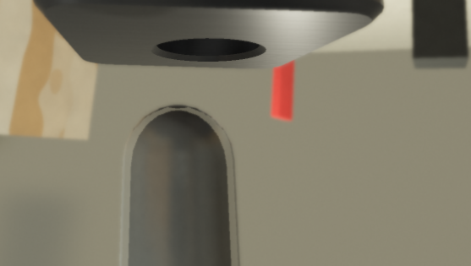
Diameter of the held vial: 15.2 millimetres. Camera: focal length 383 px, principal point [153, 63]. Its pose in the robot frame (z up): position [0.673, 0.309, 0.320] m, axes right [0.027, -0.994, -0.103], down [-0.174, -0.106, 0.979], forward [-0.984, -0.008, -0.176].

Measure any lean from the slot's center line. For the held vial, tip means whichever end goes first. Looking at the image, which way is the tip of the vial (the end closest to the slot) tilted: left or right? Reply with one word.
left
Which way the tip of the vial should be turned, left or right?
It should be turned to the right.
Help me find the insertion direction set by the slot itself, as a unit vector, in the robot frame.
[0.00, 0.08, -1.00]
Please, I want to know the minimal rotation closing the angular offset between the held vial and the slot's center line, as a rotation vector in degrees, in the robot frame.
[-1, -8, -1]
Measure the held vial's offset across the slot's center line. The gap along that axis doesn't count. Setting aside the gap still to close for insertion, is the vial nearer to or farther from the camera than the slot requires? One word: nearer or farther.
nearer
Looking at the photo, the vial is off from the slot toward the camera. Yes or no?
Yes
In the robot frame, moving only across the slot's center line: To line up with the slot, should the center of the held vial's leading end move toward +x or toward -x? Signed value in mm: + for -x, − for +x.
5.2
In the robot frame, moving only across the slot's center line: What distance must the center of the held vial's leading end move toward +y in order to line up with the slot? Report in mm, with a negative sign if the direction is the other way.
-5.0
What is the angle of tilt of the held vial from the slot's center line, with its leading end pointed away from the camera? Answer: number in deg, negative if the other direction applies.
7.5
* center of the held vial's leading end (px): [177, 106]
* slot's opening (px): [207, 51]
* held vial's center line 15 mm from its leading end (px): [178, 220]
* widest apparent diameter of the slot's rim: 103 px
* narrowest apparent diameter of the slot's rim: 21 px
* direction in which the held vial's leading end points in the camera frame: [0.01, -0.95, 0.30]
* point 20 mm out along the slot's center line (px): [206, 181]
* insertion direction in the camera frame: [0.03, -0.98, 0.17]
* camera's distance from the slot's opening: 6.2 cm
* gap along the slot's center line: 9.2 mm
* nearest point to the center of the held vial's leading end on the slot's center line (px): [207, 109]
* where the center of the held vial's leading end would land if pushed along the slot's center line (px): [178, 43]
